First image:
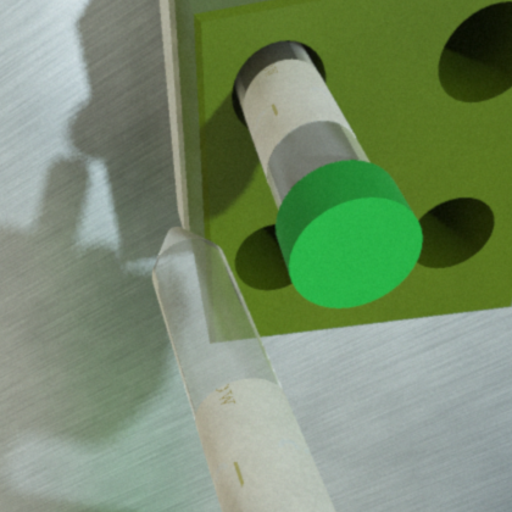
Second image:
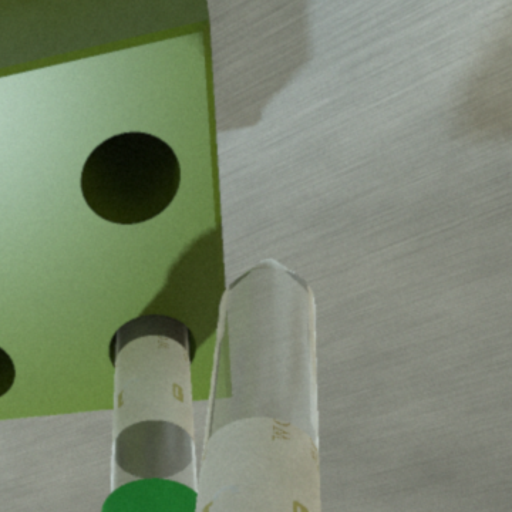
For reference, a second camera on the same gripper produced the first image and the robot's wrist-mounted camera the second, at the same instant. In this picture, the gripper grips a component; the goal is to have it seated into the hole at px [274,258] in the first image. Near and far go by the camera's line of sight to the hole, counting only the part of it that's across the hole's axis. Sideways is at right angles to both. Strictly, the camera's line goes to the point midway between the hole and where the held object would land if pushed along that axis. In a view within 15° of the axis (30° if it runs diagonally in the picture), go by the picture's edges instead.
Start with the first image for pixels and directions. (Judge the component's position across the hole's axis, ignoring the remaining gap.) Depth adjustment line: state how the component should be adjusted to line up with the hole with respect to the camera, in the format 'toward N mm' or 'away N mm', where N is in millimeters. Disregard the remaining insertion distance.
away 19.9 mm
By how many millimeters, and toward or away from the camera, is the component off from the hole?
19.9 mm toward the camera.
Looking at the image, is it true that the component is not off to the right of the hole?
Yes
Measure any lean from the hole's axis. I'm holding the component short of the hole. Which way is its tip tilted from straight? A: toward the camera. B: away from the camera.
A
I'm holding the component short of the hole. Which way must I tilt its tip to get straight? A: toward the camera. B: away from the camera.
B
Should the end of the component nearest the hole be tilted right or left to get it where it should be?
right
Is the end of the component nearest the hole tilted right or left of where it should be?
left
